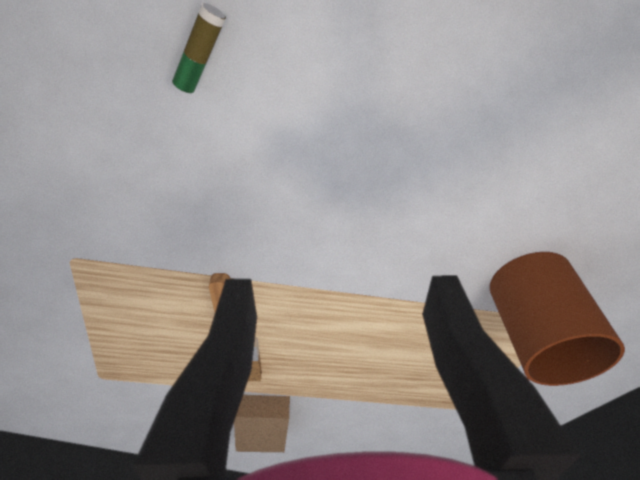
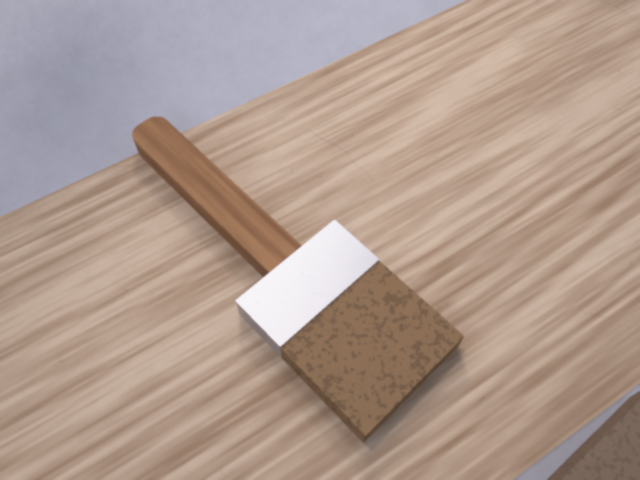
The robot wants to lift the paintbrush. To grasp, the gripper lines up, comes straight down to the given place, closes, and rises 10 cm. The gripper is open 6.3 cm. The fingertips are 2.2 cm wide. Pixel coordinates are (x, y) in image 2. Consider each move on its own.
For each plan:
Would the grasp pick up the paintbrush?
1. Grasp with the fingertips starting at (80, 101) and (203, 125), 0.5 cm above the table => No.
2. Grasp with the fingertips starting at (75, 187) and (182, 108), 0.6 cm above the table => Yes.
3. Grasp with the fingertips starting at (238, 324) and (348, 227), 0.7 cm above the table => Yes.
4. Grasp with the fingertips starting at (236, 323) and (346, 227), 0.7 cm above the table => Yes.
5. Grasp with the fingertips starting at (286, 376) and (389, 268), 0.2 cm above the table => Yes.
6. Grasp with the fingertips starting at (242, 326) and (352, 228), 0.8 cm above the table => Yes.
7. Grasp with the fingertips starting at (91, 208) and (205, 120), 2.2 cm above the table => No.
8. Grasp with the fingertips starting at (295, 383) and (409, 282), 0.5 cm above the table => Yes.
